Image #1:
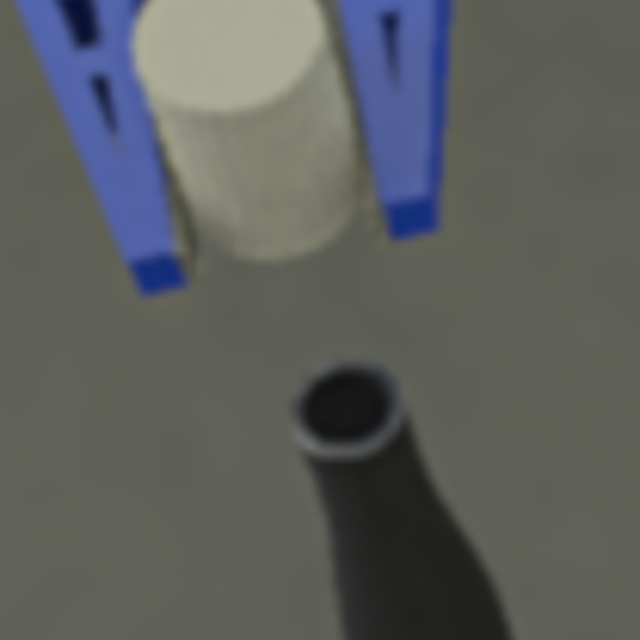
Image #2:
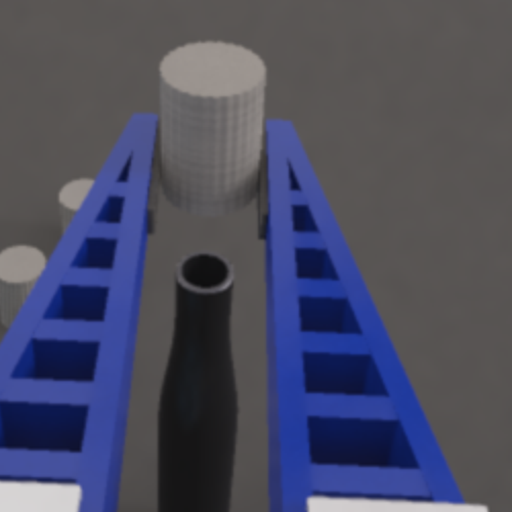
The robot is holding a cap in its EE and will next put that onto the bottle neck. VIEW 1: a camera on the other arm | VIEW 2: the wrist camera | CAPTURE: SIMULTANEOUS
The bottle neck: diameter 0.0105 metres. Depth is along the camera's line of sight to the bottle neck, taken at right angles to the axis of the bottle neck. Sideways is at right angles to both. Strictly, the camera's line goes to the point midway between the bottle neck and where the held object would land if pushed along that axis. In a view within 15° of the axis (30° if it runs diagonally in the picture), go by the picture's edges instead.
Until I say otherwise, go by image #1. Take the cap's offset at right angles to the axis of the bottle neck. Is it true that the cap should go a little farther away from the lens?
No
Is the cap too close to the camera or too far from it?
Too far
